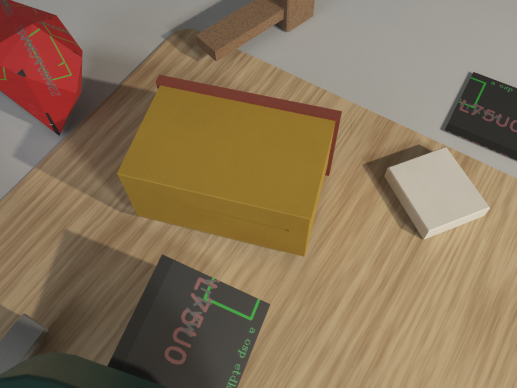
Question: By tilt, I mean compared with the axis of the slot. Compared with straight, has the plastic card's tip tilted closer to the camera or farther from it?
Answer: Closer to the camera.
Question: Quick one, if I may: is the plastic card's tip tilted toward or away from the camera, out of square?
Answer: Toward
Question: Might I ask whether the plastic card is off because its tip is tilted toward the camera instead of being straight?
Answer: Yes
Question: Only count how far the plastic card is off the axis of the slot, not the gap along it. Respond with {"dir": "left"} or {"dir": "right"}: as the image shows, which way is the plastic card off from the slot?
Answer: {"dir": "right"}
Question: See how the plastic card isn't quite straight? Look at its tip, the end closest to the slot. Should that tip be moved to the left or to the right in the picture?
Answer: Left
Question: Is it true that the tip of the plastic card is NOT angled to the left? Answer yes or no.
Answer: yes
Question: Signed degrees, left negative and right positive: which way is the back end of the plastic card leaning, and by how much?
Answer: -5°
